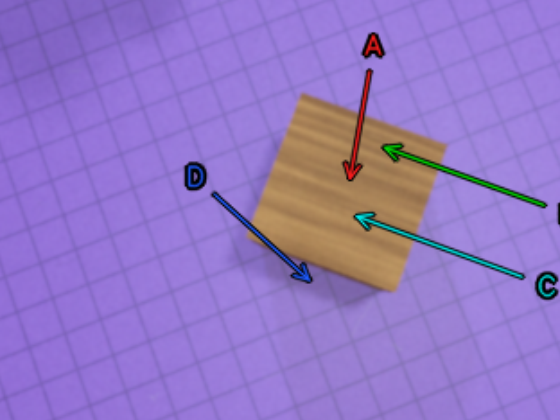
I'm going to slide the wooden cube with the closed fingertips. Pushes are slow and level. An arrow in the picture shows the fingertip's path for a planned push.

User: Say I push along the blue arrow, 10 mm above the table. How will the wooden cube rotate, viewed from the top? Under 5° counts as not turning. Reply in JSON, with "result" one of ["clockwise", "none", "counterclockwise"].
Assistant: {"result": "counterclockwise"}
